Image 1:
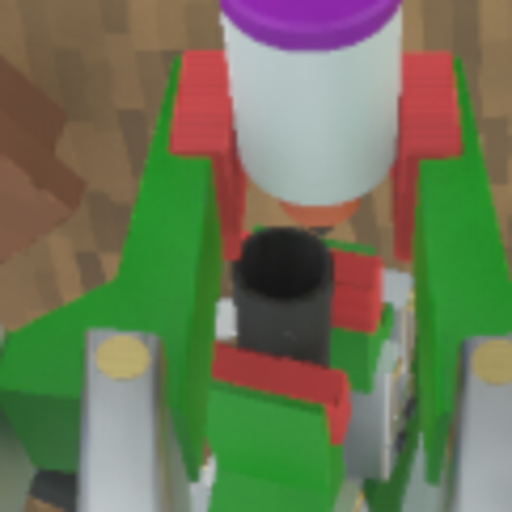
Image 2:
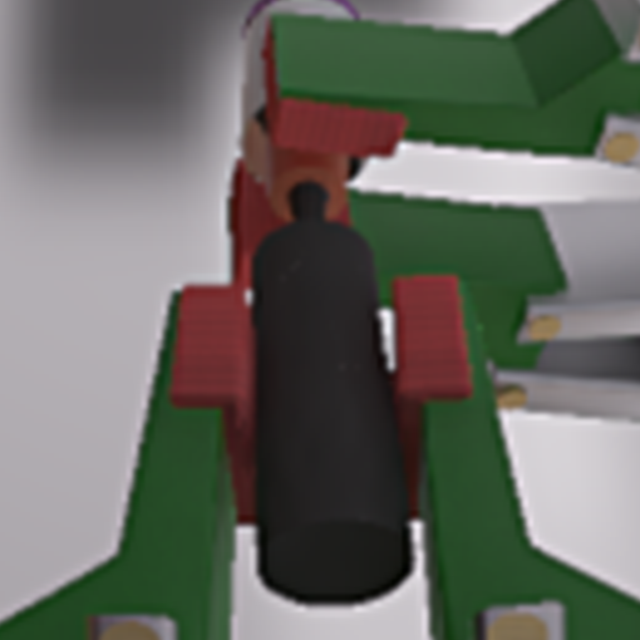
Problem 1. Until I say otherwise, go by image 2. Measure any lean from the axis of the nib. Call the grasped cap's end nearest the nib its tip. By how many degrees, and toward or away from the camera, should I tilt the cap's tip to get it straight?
2.1 degrees, toward the camera.
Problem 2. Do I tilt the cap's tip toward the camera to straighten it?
Yes.
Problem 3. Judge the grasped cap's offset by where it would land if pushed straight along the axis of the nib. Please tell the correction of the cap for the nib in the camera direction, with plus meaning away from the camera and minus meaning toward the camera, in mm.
+5 mm
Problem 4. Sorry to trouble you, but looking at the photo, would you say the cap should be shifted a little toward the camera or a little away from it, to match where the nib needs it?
away
